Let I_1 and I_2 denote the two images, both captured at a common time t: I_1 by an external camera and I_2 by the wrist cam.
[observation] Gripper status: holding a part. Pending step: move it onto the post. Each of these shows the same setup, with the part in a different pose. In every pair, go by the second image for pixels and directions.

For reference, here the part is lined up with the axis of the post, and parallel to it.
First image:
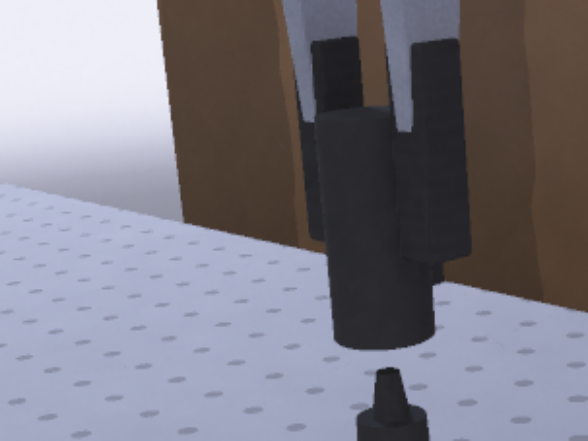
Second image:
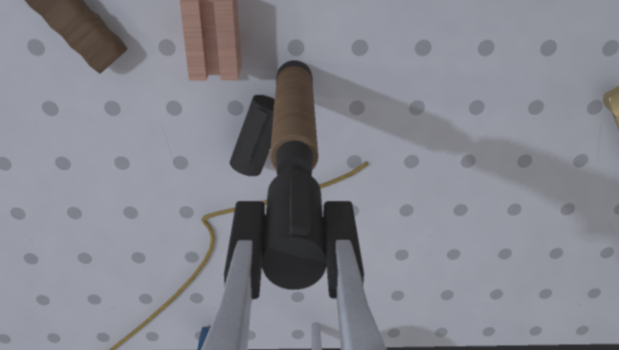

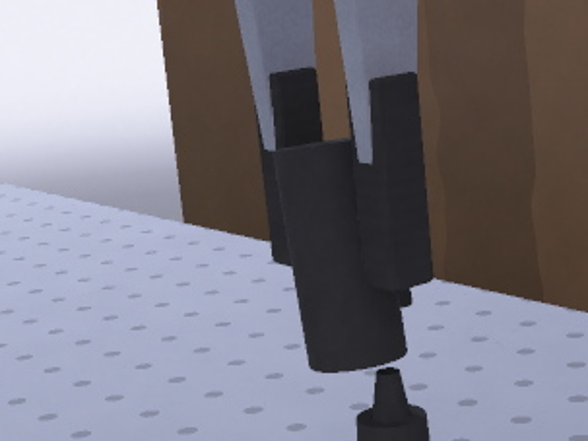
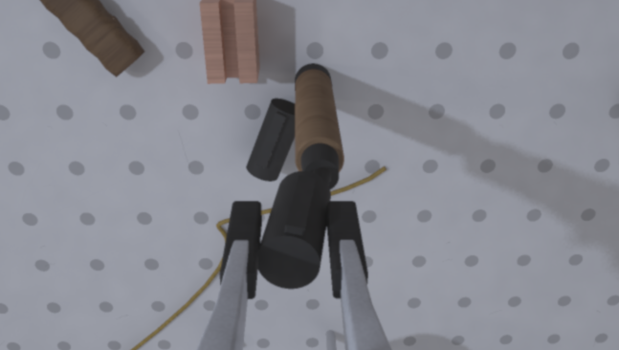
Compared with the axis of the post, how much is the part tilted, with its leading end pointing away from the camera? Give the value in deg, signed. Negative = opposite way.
0.5

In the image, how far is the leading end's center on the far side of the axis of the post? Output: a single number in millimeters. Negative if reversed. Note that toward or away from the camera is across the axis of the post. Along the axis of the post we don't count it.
1.5
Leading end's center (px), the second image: [304, 194]
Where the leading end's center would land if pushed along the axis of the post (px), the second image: [304, 192]
